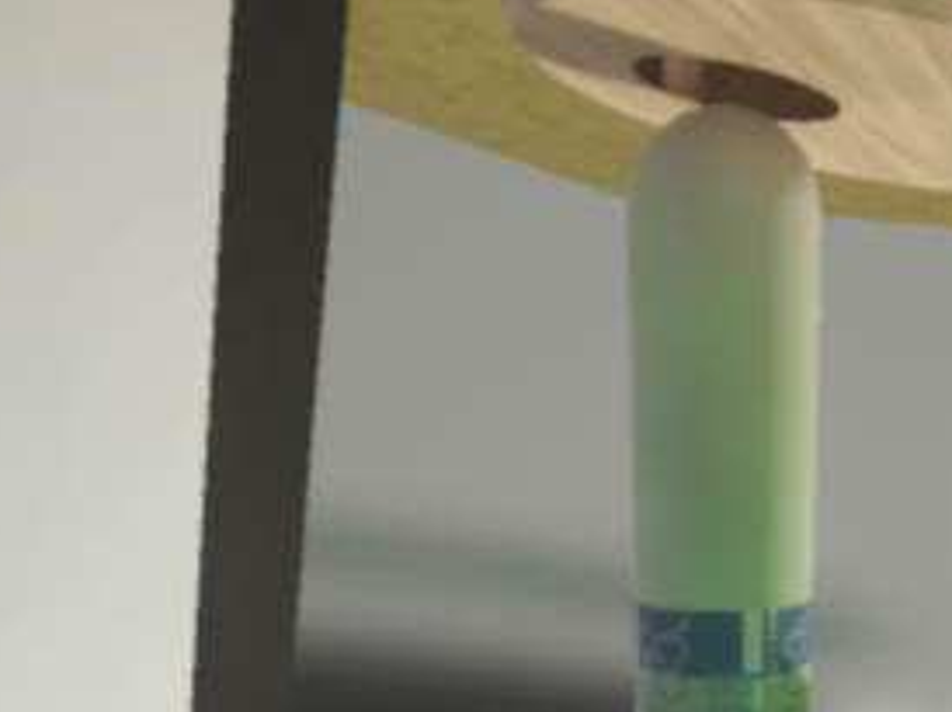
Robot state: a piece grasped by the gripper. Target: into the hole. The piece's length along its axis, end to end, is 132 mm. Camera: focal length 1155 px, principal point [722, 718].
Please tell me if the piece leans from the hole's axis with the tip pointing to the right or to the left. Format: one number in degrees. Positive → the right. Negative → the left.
-10.6
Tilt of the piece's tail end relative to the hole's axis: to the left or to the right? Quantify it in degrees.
10.6 degrees right
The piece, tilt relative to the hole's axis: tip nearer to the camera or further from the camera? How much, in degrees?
1.3 degrees further
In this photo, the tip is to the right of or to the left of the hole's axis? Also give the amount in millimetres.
1 mm left
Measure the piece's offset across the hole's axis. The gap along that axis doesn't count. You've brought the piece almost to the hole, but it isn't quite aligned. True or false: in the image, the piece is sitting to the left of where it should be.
True
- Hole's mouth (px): [736, 91]
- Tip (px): [722, 108]
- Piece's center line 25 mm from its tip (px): [722, 306]
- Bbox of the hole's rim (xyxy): [631, 54, 841, 122]
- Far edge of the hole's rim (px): [732, 113]
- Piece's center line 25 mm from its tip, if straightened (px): [689, 303]
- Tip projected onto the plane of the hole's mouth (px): [725, 90]
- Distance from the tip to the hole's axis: 2 mm
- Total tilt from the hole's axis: 10.6 degrees
